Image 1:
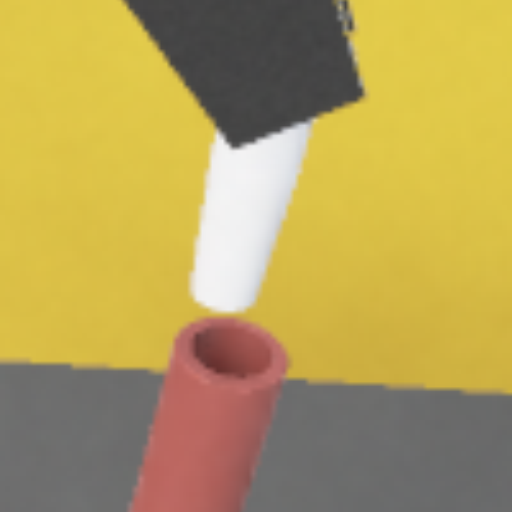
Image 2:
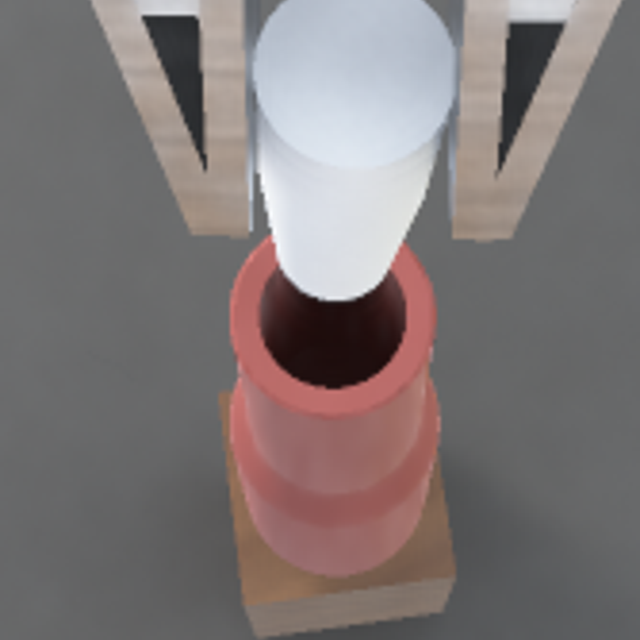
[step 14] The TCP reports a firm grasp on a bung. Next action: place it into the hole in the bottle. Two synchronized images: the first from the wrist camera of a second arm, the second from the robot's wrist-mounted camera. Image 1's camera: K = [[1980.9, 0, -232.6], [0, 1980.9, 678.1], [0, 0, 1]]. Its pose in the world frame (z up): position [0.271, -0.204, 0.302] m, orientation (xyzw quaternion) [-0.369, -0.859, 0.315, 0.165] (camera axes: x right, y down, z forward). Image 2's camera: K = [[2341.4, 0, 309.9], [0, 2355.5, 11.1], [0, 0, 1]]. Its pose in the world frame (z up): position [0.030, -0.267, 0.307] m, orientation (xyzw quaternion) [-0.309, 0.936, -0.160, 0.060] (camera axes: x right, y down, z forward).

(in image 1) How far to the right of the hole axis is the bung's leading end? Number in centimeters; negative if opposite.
-0.34
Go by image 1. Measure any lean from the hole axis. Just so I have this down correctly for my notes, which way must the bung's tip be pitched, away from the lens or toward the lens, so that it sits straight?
Away
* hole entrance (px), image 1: x=231, y=351
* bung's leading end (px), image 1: x=223, y=292
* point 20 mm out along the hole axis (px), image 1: x=264, y=236
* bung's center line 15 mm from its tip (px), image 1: x=245, y=200
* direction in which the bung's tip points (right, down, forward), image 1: [-0.04, 0.69, 0.72]
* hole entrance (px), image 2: x=332, y=314
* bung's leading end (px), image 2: x=335, y=242
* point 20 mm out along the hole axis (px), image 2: x=331, y=254
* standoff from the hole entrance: 0.99 cm
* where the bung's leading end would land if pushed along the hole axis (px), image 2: x=335, y=272
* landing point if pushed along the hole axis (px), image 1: x=208, y=347
